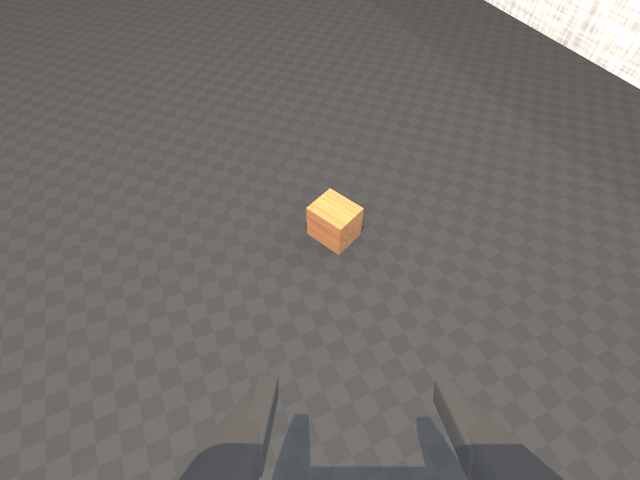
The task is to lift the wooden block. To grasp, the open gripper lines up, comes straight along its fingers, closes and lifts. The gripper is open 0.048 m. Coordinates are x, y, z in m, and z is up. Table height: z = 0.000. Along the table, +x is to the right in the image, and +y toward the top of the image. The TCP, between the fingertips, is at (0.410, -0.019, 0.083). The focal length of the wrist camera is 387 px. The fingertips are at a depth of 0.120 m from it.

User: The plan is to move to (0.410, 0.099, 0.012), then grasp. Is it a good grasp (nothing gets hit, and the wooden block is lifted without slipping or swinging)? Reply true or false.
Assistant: false
